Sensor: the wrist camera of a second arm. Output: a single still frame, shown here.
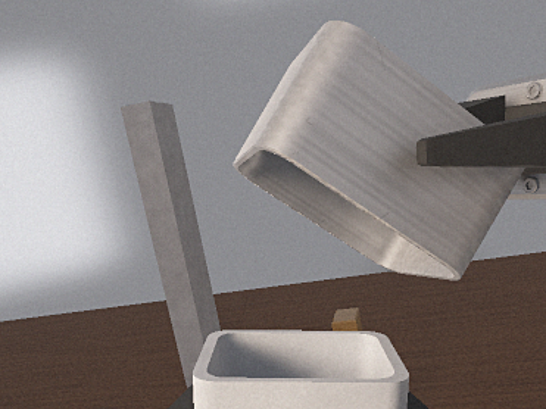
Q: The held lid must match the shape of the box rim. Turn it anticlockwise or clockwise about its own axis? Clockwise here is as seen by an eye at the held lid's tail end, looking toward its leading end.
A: clockwise

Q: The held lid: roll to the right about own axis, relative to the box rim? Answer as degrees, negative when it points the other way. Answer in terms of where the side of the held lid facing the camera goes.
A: +12

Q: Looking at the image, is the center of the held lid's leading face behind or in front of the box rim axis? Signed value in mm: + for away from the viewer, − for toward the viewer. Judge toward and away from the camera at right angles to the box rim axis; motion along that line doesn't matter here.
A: +1

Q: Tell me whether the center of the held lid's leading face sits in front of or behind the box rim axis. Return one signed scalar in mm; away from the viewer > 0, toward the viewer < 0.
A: +1

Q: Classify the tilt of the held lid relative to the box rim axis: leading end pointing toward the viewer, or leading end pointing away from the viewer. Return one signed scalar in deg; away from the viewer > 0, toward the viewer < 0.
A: -18

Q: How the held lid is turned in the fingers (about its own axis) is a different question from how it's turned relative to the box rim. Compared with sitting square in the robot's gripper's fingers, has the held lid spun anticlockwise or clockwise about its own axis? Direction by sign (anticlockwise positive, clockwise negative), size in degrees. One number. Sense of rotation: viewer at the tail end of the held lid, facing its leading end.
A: -19

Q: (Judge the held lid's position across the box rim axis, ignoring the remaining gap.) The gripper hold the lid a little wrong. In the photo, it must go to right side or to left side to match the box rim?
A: Left side

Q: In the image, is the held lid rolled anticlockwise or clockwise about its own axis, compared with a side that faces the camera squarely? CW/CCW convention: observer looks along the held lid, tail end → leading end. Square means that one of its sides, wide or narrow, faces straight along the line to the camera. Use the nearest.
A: anticlockwise

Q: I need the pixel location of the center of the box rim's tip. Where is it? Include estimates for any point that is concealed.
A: [298, 353]

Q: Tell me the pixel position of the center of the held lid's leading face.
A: [338, 219]

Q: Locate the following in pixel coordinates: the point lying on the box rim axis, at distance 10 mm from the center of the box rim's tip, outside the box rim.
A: [299, 309]

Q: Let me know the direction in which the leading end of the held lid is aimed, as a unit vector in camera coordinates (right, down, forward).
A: [-0.50, 0.86, 0.00]

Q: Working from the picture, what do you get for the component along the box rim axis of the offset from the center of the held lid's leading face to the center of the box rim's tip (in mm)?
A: 29 mm

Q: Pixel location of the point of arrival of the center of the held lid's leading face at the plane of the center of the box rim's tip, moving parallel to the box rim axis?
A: [334, 352]

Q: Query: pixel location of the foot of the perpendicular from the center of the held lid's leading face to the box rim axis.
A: [300, 220]
